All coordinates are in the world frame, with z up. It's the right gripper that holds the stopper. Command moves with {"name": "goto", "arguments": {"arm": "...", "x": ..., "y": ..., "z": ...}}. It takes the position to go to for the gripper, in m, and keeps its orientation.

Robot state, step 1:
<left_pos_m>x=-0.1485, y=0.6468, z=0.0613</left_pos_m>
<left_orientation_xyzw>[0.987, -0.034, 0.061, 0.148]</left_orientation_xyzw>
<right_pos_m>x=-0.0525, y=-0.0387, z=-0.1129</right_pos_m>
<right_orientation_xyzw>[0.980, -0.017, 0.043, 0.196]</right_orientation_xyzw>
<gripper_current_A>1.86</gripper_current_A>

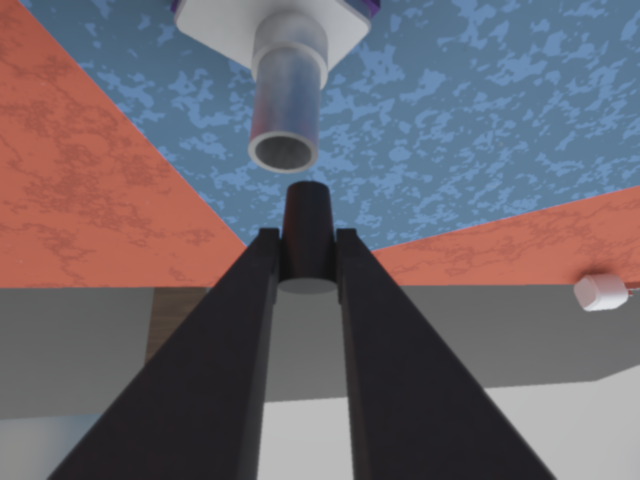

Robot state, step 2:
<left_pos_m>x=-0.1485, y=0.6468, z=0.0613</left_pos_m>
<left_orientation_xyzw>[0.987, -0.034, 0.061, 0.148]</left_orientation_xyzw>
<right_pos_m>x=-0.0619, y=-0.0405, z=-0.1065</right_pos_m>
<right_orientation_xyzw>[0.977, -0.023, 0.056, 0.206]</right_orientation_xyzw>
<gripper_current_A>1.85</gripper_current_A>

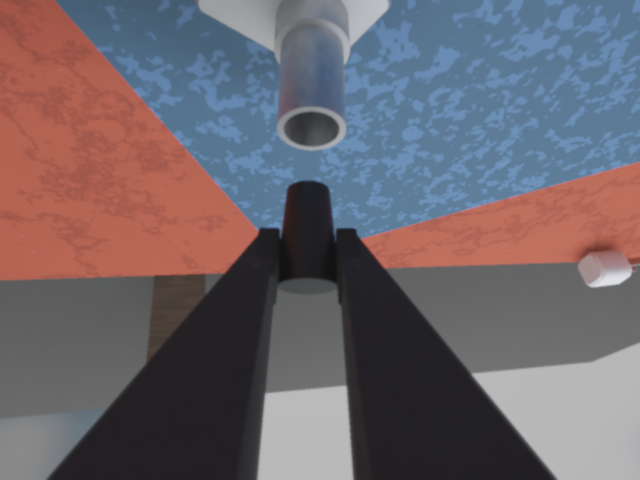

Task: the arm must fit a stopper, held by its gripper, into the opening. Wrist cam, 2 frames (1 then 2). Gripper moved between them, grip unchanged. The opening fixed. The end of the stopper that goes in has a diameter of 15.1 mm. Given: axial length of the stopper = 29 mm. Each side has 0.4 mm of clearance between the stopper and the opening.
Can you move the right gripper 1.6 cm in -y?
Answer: {"name": "goto", "arguments": {"arm": "right", "x": -0.0619, "y": -0.0565, "z": -0.1065}}
